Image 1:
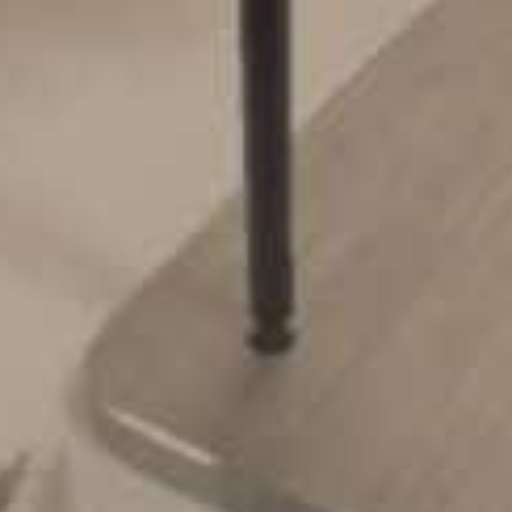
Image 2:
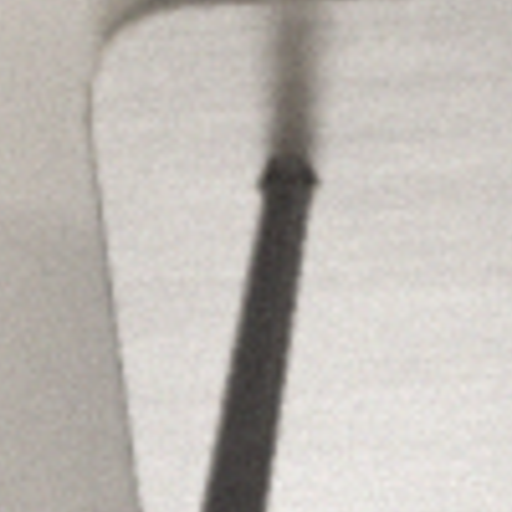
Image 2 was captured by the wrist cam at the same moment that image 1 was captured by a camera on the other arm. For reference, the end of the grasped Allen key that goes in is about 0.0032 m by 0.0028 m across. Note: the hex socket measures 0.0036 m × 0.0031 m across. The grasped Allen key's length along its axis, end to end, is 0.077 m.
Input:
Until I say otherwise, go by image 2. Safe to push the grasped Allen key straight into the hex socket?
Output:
Yes. It's lined up and straight, so push it straight in.
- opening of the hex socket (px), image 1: [271, 336]
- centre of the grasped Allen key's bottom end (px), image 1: [271, 318]
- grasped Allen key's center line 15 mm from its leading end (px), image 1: [267, 157]
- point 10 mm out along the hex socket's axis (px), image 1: [269, 235]
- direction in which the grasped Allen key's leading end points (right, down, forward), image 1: [-0.02, 0.64, 0.77]
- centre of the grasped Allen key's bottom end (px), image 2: [286, 195]
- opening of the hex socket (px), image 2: [288, 184]
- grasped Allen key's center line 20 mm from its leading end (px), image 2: [266, 316]
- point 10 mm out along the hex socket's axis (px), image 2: [279, 240]
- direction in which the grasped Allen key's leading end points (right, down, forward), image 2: [0.00, -0.51, 0.86]
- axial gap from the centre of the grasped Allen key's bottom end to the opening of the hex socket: 2 mm
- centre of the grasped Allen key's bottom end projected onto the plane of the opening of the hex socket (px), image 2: [288, 184]
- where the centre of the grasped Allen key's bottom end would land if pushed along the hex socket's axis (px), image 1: [271, 336]
